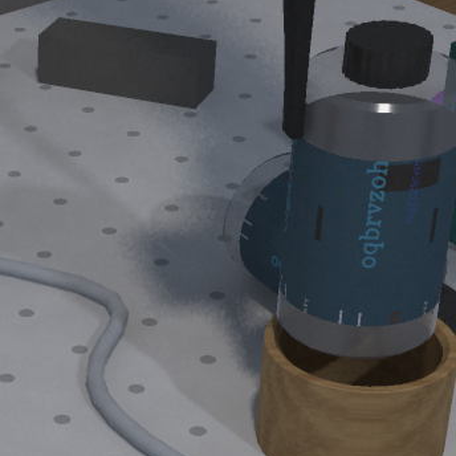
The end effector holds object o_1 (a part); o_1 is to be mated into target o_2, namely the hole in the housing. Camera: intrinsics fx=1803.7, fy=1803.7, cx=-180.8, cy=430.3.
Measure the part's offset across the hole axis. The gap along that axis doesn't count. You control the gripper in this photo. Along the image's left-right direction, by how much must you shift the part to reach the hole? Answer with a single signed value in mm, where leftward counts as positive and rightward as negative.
-2.8 mm
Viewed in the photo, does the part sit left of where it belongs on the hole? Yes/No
Yes
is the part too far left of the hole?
yes
